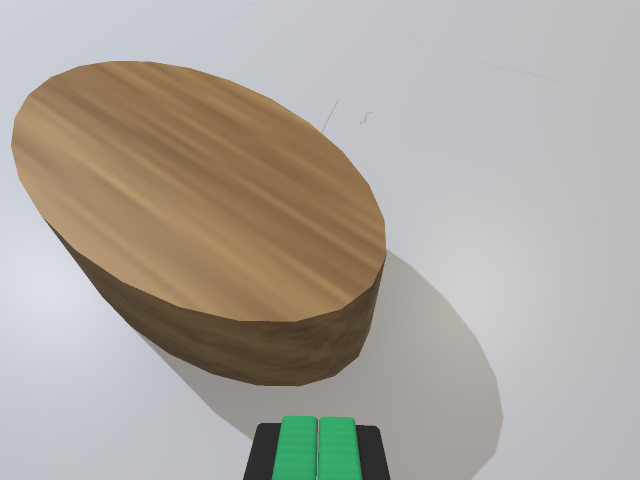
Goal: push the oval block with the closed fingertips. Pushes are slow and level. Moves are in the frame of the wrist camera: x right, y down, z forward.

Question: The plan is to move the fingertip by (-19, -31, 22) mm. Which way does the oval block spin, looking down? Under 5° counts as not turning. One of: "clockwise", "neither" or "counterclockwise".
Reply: neither

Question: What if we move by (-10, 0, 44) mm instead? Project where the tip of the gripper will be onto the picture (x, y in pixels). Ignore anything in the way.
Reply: (285, 391)

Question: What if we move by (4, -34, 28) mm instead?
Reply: (332, 281)

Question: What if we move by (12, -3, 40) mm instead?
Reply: (358, 385)

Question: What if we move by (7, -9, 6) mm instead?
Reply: (348, 405)
